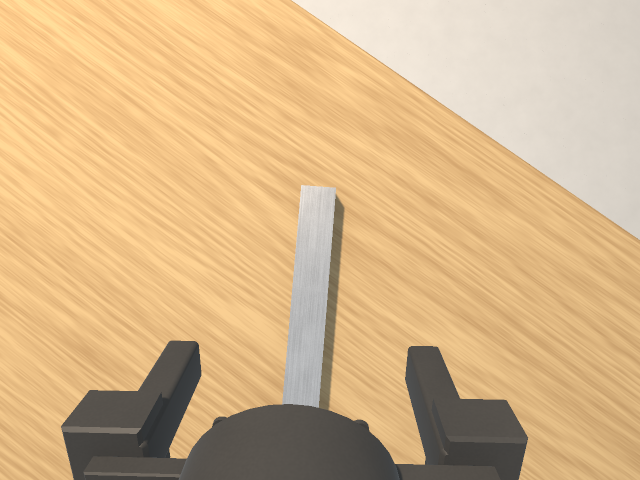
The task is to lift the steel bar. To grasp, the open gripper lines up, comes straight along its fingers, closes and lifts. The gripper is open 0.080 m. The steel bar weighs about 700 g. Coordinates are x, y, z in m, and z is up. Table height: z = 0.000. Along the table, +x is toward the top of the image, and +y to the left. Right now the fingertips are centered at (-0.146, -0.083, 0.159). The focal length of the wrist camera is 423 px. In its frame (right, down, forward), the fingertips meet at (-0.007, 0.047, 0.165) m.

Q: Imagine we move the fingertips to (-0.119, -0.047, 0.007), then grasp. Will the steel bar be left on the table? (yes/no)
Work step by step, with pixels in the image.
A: Open fingertips: (212, 284) and (318, 286)
Their height above the table: 0.007 m
Way in: a finger hits the steel bar at (320, 304).
Answer: yes

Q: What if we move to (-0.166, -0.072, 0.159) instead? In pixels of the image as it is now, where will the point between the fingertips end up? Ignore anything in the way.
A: (274, 412)

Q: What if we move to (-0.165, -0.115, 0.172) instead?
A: (391, 421)
